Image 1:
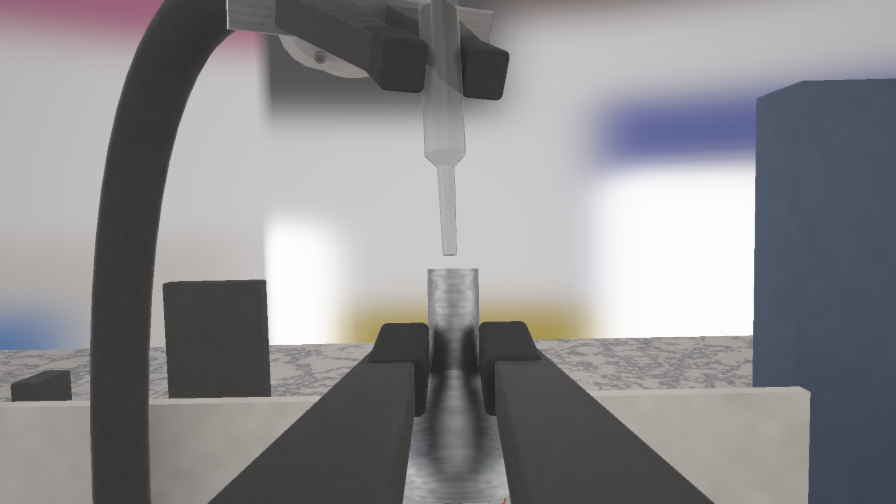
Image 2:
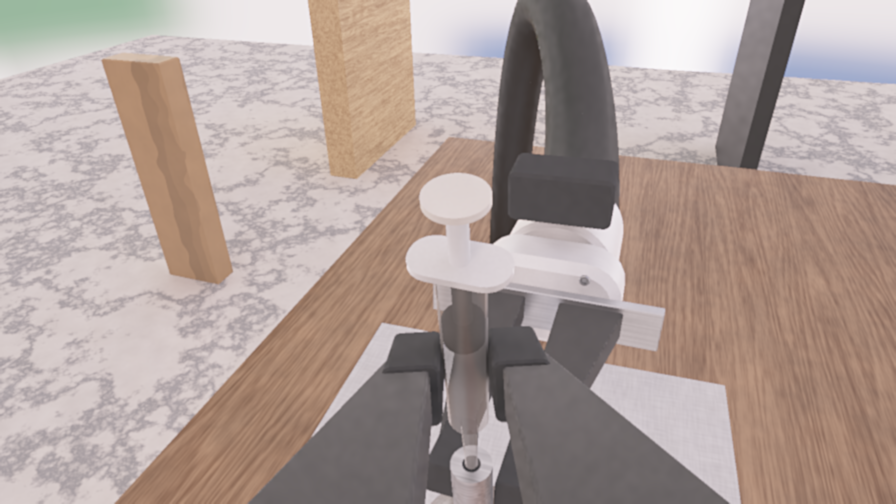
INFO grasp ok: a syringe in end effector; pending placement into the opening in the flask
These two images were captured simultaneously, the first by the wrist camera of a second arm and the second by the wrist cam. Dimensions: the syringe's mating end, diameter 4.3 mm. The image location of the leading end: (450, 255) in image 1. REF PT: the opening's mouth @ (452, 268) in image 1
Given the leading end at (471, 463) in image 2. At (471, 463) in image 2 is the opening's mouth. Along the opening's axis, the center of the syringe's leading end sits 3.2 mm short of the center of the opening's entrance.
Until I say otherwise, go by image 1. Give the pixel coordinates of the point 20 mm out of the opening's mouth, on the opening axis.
(451, 182)
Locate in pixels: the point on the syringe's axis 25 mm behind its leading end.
(445, 152)
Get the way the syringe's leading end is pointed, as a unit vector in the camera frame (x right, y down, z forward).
[0.05, 0.99, -0.13]
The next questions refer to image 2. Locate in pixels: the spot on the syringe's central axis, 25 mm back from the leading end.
(468, 414)
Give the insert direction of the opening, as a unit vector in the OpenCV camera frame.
[0.05, 0.79, 0.61]
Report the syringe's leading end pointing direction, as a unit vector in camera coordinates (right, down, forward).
[0.06, 0.72, 0.69]
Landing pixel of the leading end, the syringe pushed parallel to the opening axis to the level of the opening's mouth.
(471, 469)
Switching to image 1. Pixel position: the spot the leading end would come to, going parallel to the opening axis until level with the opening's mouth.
(450, 268)
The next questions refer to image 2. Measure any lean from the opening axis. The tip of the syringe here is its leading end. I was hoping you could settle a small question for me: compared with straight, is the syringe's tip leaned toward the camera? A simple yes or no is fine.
No
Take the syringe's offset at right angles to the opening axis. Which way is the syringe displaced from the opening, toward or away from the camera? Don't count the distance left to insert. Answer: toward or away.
toward
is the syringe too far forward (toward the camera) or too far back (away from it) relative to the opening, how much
too far forward, 1.9 mm
